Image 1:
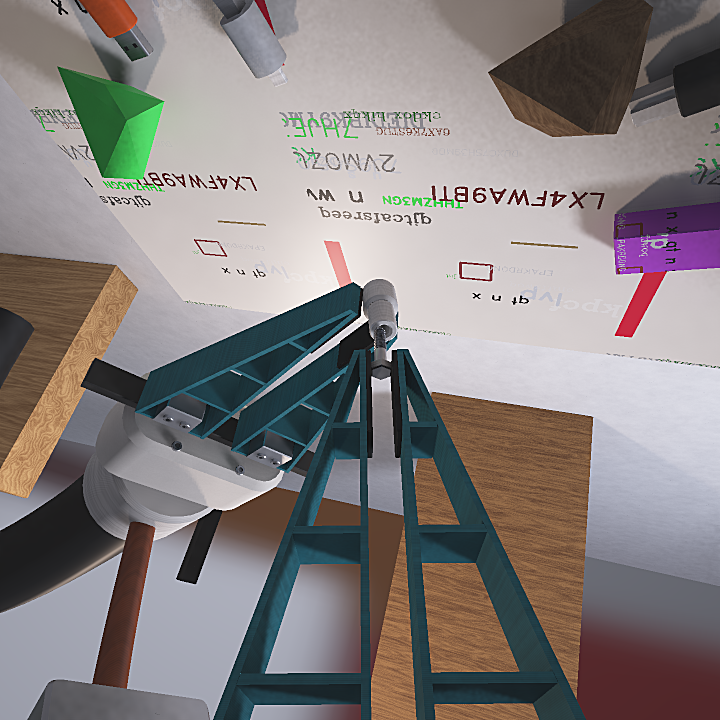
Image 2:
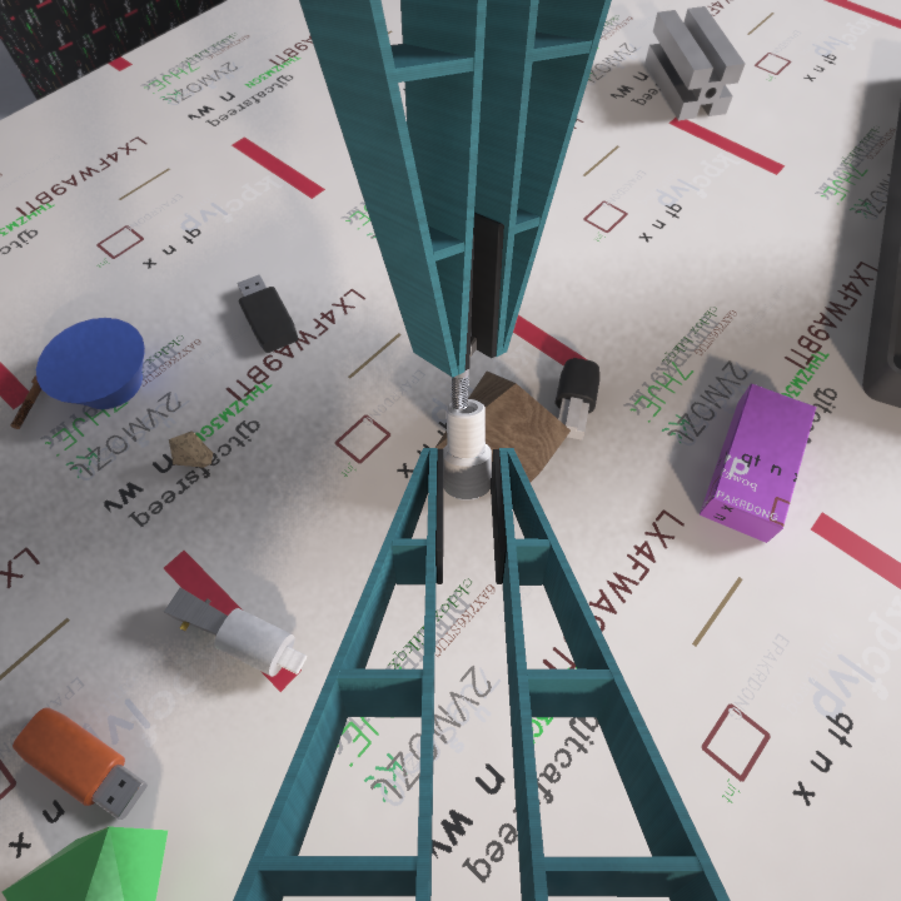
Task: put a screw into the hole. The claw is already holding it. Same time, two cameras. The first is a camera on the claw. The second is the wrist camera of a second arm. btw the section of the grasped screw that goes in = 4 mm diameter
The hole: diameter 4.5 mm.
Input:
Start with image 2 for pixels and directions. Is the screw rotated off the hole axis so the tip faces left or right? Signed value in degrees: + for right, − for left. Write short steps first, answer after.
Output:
Tip at [459, 405]
10 mm back along its center line: [460, 369]
If it were straight, that would be at [458, 366]
The difference has a component of 1.9 px right
At about 4.39 px/mm, that's 1.9 / 4.39 = 0.4 mm
Its rear end leans asin(0.4 / 10) = 2° that way, so its tip points left
=> -2

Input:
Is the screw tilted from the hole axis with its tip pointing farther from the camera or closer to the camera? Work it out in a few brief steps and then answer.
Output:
Tip at [459, 405]
10 mm back along its center line: [460, 369]
If it were straight, that would be at [458, 366]
The difference has a component of 2.3 px closer to the camera
At about 1.9 px/mm, that's 2.3 / 1.9 = 1.2 mm
Its rear end leans asin(1.2 / 10) = 7° that way, so its tip points farther from the camera
=> farther

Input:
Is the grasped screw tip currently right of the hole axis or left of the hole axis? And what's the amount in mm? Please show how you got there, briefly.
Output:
Tip at [459, 405], hole at [465, 407]
Gap along the axis ≈ 0.9 mm
Pushed straight in, it lands at [459, 408]
Its miss has a component of 5.9 px left
Scale that way ≈ 4.2 px/mm
Offset = 5.9 / 4.2 = 1.4 mm
=> 1.4 mm left
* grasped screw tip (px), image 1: [379, 332]
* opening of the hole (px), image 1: [383, 331]
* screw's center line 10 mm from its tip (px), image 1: [380, 354]
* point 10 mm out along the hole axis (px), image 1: [386, 350]
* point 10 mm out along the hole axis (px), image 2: [464, 369]
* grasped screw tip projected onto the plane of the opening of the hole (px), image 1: [379, 330]

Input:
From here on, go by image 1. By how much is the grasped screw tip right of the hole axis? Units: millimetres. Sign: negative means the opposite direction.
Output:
-1.4
